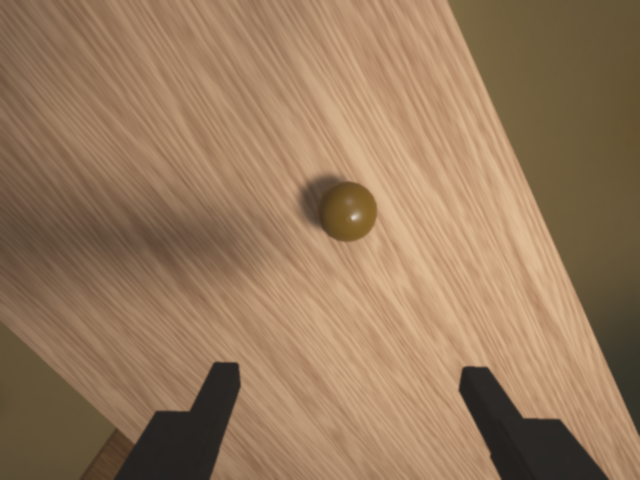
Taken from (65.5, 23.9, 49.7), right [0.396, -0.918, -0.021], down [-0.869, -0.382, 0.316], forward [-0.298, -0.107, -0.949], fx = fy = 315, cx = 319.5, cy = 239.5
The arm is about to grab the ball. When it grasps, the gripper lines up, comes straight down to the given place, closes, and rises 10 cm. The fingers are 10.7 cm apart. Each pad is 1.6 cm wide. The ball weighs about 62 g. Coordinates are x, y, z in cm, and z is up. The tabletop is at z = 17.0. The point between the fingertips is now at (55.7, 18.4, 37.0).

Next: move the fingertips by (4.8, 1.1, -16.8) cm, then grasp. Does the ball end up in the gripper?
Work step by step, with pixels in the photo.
Open fingertips: (291, 205) and (404, 206)
Their height above the table: 3.2 cm
Way in: clear.
The fingers overlap it by 2.6 cm from their tips.
Width at the pads: 5.6 cm
Once gripped, the pads press on it about 10° from head-on.
Weight: about 62 g
Center of mass: (346, 211), 0.6 cm horizontally from the middle of where it's gripped
The pads can hold that.
Answer: Yes

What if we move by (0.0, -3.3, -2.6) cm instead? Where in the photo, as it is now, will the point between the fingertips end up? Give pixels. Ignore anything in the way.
(397, 361)

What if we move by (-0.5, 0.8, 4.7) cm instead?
(331, 471)

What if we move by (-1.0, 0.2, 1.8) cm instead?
(337, 418)

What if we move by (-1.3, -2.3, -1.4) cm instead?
(375, 387)

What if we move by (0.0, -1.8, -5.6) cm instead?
(367, 323)

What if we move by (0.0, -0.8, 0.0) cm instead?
(363, 379)

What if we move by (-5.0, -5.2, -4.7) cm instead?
(381, 403)

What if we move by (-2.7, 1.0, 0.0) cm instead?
(309, 407)
